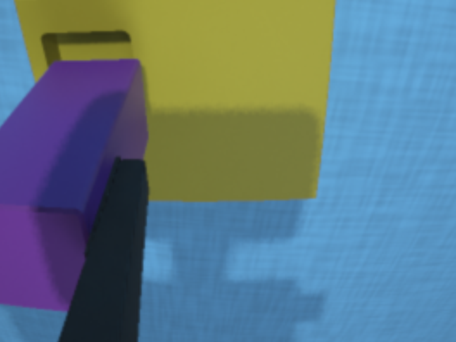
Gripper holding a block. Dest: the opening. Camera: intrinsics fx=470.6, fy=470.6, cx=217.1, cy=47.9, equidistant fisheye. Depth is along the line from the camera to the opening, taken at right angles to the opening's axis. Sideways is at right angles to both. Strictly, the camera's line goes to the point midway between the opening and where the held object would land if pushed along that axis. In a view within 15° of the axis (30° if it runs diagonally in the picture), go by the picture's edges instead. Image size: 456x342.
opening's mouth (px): x=91, y=72
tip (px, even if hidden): x=101, y=100
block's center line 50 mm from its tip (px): x=39, y=231
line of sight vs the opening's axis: 36 deg
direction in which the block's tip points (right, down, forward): [-0.01, -0.33, 0.94]
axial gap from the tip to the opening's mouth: 7 mm
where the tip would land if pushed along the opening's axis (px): x=107, y=84
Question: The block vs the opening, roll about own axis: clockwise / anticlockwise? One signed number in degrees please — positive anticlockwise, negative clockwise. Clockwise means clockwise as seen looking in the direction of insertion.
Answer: -1
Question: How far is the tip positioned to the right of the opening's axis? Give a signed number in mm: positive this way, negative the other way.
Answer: +5
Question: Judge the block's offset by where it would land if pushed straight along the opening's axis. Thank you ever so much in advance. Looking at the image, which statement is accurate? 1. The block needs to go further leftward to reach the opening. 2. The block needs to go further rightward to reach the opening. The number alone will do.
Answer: 1
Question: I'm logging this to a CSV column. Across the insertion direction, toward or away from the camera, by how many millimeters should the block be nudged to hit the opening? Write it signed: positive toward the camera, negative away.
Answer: 1
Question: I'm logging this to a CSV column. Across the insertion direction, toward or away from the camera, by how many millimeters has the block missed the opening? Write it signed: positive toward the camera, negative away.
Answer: -1
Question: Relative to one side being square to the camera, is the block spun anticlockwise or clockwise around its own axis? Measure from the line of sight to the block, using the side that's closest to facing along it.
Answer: anticlockwise
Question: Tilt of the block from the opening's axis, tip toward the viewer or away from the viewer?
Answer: away
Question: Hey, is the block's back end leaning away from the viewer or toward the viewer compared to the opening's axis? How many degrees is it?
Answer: toward, 10 deg
